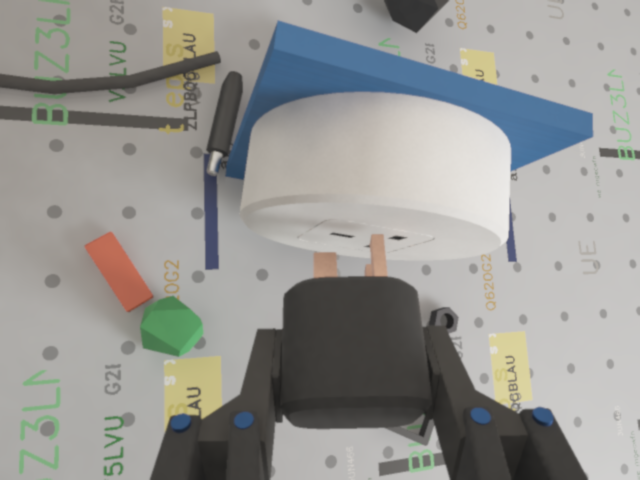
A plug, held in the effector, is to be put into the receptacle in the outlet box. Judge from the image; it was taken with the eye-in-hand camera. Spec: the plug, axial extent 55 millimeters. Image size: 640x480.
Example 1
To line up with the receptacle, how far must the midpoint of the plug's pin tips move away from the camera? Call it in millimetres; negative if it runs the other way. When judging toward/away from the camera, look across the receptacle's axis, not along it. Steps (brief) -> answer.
Tip at [346, 253], receptacle at [360, 238]
Gap along the axis ≈ 7.7 mm
Pushed straight in, it lands at [348, 232]
Its miss has a component of 4.8 px nearer to the camera
Scale that way ≈ 0.57 px/mm
Offset = 4.8 / 0.57 = 8.4 mm
So: 8.4
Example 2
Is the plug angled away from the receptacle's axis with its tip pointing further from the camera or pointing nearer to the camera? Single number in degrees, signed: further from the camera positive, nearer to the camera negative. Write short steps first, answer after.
If it were straight, the plug would be seen about 80° from end-on
It's seen about 62° from end-on
Its back end leans 80 - 62 = 18° nearer to the camera, so its tip points further from the camera
So: 18
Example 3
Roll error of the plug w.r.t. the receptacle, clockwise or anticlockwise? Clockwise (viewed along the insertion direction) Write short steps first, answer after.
Across its tip, its midline runs from [313, 254] to [378, 253]
Matched to the receptacle, that would run from [314, 249] to [376, 258]
So it's rolled about 19° anticlockwise
So: anticlockwise
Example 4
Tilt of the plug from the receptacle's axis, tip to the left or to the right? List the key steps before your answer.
Tip at [346, 253]
50 mm back along its center line: [353, 402]
If it were straight, that would be at [331, 402]
The difference has a component of 21.4 px to the right
At about 3.19 px/mm, that's 21.4 / 3.19 = 6.7 mm
Its back end leans asin(6.7 / 50) = 8° that way, so its tip points to the left
So: left
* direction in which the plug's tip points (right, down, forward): [-0.02, -0.87, 0.49]
